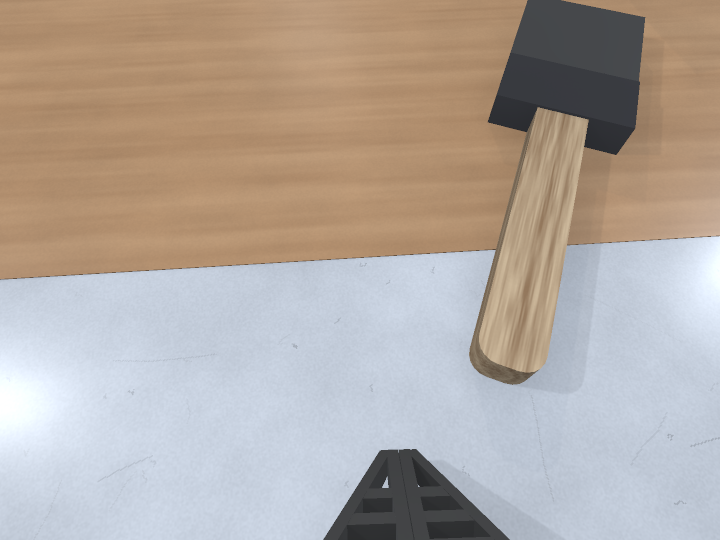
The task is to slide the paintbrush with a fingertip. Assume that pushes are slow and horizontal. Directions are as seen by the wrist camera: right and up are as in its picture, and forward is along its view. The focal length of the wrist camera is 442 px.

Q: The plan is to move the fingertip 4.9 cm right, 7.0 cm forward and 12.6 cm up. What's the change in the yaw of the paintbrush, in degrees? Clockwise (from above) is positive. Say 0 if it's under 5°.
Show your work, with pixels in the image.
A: The push goes from (398, 458) to (504, 74).
In the image, it goes mostly up.
The center of mass is at (558, 119).
The push's line passes left of the center of mass.
Pushing up, left of the center of mass, turns it clockwise.
Answer: 11
